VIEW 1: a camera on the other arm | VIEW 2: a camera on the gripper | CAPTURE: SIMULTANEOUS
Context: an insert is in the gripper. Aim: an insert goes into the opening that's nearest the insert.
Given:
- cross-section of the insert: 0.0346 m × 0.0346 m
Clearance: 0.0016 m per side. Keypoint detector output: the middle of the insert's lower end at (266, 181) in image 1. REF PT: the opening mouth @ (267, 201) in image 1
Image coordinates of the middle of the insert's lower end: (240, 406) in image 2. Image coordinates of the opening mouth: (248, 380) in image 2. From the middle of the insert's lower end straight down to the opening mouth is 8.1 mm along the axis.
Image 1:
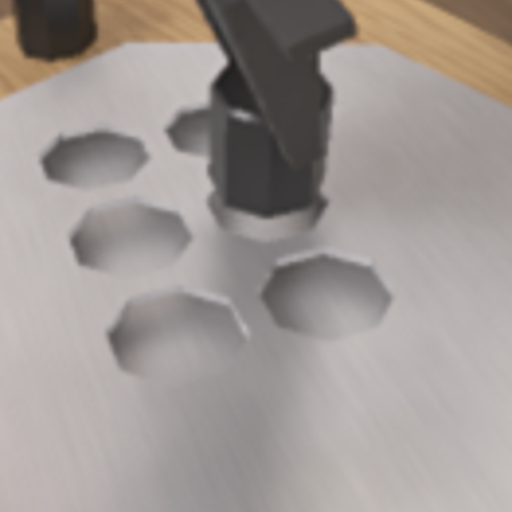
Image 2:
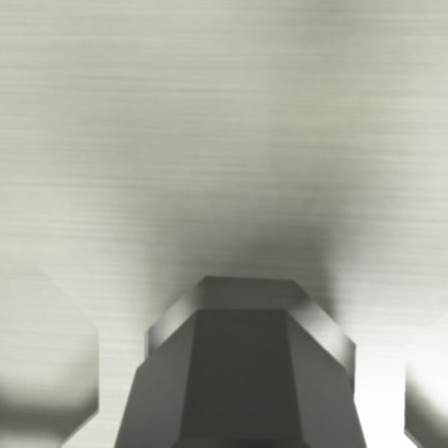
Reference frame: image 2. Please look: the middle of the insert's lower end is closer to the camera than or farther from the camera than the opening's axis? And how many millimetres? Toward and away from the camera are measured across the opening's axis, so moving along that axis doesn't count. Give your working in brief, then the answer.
Image 2: leading end at (240, 406), opening at (248, 380)
Image 1: leading end at (266, 181), opening at (267, 201)
Let g be the gap along the axis, d the offset away from image 2's camera, and s the offset to the right in image 2
s ≈ -0.4 mm
In image 2 it looks 4.1 mm out along the axis: 0.47 g + 0.88 d = 4.1
In image 1 it looks 6.6 mm out along the axis: 0.79 g - 0.13 d - 0.6 s = 6.6
Solving: g = 8.1 mm, d = 0.3 mm
Answer: farther, 0.3 mm

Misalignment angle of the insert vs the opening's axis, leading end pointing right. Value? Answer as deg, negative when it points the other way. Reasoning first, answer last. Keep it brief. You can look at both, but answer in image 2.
Leading end at (240, 406)
10 mm back along its center line: (240, 440)
If it were straight, that would be at (233, 440)
The difference has a component of 7.0 px right
At about 6.5 px/mm, that's 7.0 / 6.5 = 1.1 mm
Its back end leans asin(1.1 / 10) = 6° that way, so its leading end points left
Answer: -6
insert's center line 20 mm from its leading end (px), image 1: (269, 133)
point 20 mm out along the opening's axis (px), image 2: (235, 446)
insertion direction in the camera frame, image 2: [0.11, -0.08, 0.99]
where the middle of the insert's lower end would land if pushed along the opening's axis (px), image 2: (245, 381)
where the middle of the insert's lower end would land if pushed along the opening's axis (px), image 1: (266, 200)
